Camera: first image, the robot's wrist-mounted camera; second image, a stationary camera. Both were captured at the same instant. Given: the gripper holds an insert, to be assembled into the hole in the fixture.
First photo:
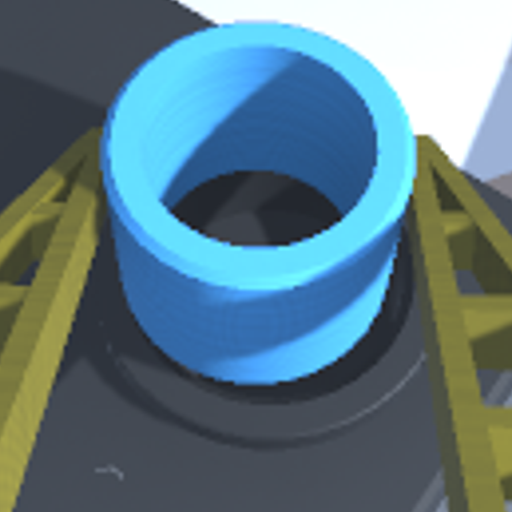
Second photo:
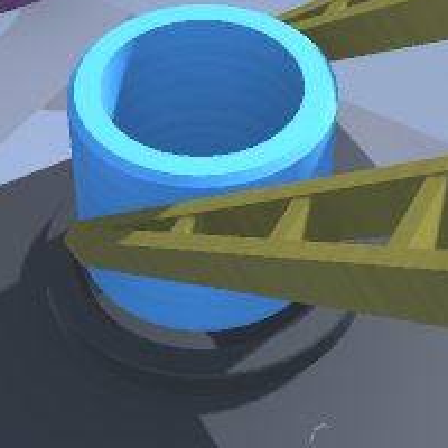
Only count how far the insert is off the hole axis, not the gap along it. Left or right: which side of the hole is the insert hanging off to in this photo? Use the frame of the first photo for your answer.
left
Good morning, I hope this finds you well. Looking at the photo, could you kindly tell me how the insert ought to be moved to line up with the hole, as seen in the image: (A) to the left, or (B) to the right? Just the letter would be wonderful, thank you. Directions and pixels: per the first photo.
B
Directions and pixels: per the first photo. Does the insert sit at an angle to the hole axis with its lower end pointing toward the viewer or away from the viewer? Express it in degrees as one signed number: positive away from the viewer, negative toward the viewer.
0
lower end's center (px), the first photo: (255, 256)
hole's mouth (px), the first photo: (270, 266)
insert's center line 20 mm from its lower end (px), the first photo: (257, 185)
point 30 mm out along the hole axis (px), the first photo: (272, 158)
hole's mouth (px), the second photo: (204, 245)
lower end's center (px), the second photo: (203, 235)
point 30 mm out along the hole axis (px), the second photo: (201, 104)
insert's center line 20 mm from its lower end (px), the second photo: (202, 140)
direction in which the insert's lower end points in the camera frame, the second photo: [0.03, 0.66, 0.75]
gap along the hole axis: 5.0 mm
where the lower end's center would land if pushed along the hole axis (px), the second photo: (204, 257)
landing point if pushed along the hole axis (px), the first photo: (255, 272)
